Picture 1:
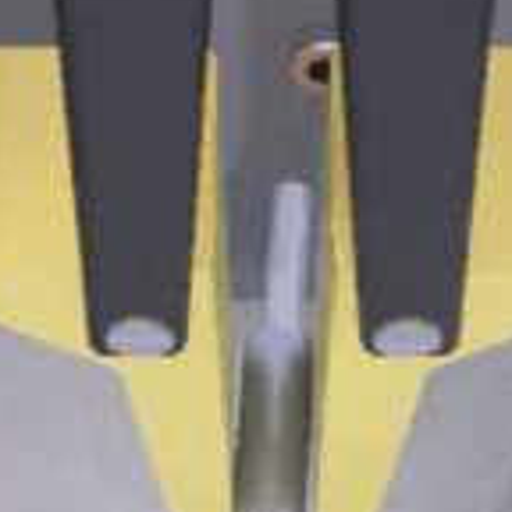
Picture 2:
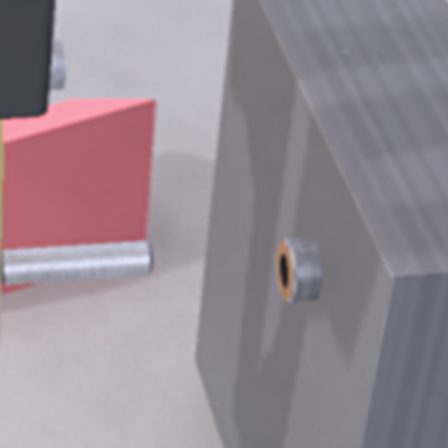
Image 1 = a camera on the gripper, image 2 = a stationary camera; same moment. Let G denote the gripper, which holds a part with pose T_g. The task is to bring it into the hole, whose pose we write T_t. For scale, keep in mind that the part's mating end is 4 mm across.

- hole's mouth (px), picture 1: (326, 71)
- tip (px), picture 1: (292, 188)
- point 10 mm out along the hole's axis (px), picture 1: (327, 148)
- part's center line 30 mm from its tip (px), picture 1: (272, 455)
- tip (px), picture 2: (152, 258)
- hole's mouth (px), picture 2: (284, 270)
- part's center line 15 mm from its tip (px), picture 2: (24, 266)
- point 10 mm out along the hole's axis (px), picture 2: (202, 277)
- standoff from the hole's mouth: 15.2 mm
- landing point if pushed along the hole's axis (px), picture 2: (277, 248)
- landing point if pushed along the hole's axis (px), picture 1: (291, 68)
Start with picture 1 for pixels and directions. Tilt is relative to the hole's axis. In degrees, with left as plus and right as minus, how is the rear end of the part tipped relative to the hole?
+4°
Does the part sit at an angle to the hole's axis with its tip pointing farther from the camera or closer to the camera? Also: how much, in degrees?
closer, 3 deg
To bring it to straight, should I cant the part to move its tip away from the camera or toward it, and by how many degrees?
Tip away from the camera, 3°
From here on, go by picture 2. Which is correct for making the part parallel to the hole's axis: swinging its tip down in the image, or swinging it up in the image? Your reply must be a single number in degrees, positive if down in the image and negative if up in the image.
0
